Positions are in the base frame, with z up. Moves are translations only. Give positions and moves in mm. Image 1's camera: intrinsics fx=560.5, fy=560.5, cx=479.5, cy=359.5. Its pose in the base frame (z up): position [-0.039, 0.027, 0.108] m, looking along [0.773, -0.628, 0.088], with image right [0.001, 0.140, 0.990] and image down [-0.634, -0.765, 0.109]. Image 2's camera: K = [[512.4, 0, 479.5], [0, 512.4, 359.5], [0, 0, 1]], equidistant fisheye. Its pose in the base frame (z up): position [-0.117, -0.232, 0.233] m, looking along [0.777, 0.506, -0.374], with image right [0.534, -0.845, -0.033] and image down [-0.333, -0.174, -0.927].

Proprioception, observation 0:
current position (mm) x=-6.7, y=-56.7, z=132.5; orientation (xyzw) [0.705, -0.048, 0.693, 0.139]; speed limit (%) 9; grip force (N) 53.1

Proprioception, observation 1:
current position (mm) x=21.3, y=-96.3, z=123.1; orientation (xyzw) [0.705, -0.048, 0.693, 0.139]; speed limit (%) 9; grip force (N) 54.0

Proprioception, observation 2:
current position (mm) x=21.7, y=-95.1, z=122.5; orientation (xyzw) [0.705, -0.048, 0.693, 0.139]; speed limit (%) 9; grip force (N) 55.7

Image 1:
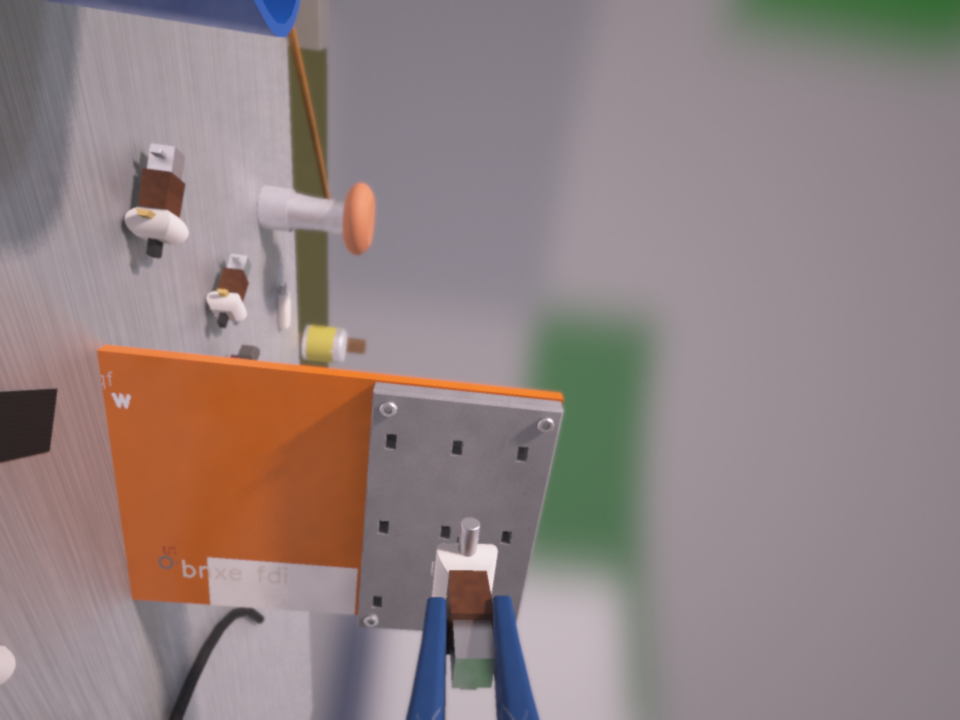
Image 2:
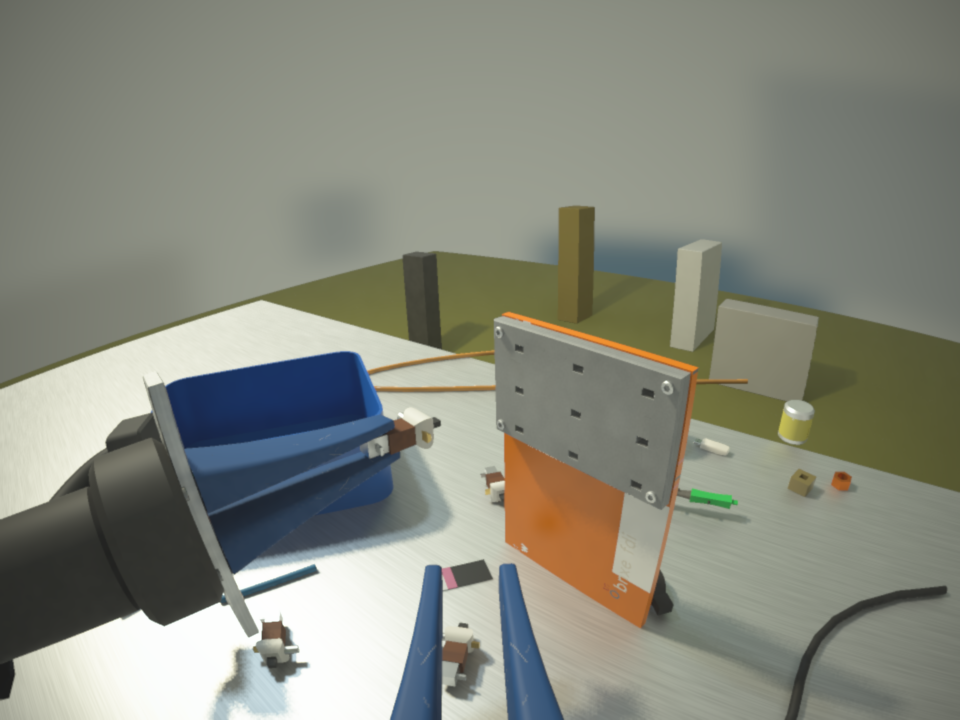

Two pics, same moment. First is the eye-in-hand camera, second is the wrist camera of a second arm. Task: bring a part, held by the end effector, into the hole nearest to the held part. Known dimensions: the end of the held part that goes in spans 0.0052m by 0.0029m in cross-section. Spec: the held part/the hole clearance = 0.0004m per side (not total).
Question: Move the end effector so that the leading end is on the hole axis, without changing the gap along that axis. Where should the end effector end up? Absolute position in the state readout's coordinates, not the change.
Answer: x=21.0, y=-97.4, z=121.7
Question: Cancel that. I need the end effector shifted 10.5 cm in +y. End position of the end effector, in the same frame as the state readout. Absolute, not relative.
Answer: x=21.7, y=9.9, z=122.5
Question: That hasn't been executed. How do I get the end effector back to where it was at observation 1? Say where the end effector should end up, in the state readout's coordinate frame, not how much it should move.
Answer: x=21.3, y=-96.3, z=123.1
